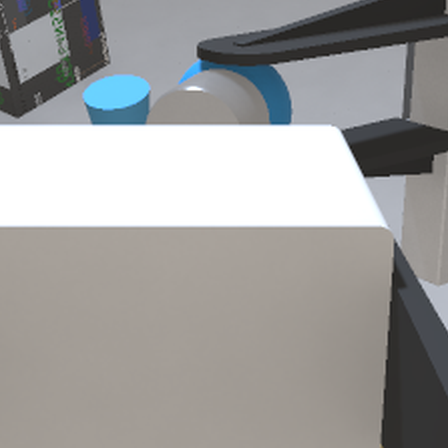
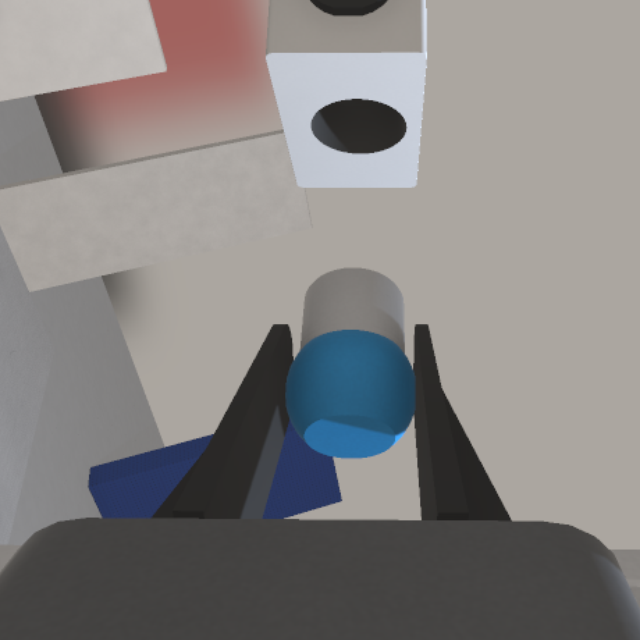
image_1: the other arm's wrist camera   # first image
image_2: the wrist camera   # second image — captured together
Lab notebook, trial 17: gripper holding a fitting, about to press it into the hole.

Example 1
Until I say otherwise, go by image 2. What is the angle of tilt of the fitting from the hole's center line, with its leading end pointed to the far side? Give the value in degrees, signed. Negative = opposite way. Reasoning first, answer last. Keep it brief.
If it were straight, the fitting would be seen about 70° from end-on
It's seen about 50° from end-on
Its tail end leans 70 - 50 = 20° to the near side, so its leading end points to the far side
Answer: 20
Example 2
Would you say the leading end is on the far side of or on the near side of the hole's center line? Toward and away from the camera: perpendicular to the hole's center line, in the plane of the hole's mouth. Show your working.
Image 2: leading end at (354, 299), hole at (358, 128)
Image 1: leading end at (193, 140), hole at (159, 222)
Let g be the gap along the axis, d the offset away from image 2's camera, and s the offset to the right in image 2
s ≈ -0.3 mm
In image 2 it looks 37.6 mm out along the axis: 0.84 g + 0.55 d = 37.6
In image 1 it looks 5.2 mm across the axis (right is positive): -0.99 d - 0.16 s = 5.2
Solving: g = 48.2 mm, d = -5.2 mm
Answer: near side
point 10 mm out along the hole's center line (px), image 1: (161, 201)
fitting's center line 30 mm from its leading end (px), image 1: (238, 105)
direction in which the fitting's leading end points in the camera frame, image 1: [-0.34, 0.31, -0.89]
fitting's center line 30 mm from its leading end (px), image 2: (350, 413)
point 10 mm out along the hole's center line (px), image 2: (358, 162)
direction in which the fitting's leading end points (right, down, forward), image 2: [0.00, -0.80, 0.60]
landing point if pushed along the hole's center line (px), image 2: (357, 116)
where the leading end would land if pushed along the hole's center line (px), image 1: (191, 223)
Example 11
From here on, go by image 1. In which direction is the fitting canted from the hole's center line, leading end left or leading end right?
left
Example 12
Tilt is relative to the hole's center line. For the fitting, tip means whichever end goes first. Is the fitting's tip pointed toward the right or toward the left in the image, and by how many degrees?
Toward the left, 20°
